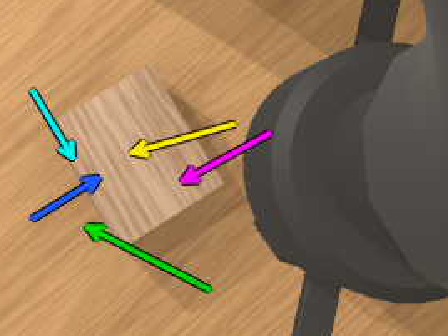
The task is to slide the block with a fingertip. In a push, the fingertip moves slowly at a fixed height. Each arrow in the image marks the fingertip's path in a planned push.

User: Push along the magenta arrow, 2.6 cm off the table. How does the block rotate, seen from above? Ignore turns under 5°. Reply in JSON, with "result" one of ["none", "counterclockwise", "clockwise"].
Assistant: {"result": "clockwise"}
